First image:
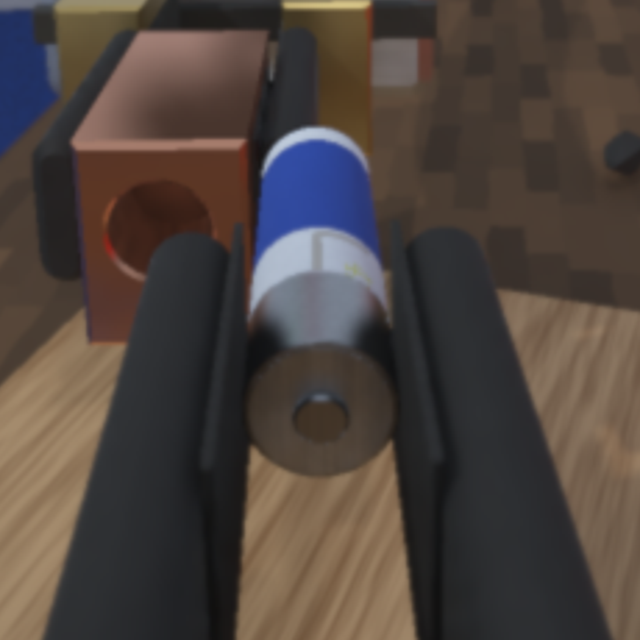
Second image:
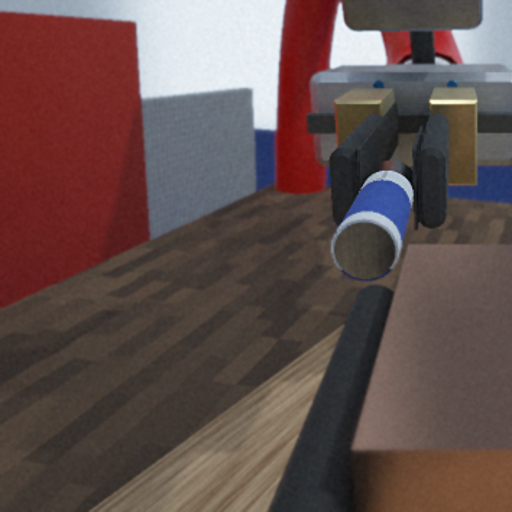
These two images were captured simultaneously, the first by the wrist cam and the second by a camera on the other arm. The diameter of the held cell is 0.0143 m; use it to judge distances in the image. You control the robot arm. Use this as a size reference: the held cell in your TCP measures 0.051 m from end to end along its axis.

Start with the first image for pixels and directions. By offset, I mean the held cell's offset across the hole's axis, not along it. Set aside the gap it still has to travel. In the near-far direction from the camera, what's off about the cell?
It's too near the camera.
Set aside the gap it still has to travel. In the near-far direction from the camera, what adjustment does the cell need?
Move it farther from the camera.
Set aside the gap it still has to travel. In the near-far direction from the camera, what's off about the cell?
It's too near the camera.
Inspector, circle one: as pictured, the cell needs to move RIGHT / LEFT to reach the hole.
Left
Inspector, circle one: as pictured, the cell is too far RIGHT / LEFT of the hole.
Right
